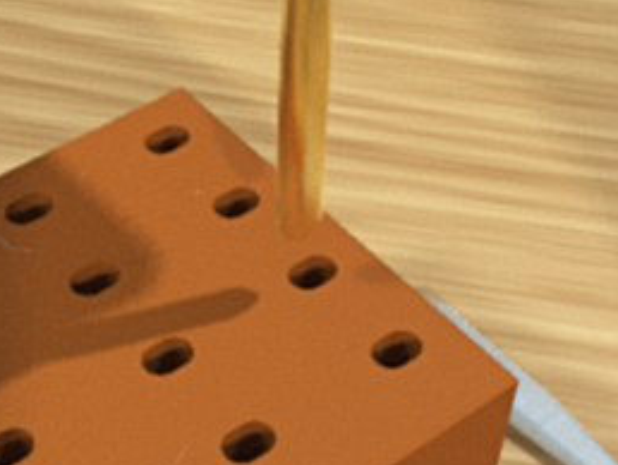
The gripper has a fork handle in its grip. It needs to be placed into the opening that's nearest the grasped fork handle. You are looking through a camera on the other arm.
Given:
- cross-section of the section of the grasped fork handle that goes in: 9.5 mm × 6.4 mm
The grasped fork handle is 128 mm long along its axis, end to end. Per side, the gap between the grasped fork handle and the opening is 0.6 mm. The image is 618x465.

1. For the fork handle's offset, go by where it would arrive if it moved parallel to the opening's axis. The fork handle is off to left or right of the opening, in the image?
Left
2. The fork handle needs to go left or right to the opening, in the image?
Right
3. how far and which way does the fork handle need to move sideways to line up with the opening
3.3 mm right
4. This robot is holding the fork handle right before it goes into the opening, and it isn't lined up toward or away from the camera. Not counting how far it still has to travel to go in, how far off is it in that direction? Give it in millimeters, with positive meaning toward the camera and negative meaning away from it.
+4.0 mm
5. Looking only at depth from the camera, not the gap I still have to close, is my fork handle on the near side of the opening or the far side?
It's on the near side.
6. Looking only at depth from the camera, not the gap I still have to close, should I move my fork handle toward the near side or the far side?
Toward the far side.
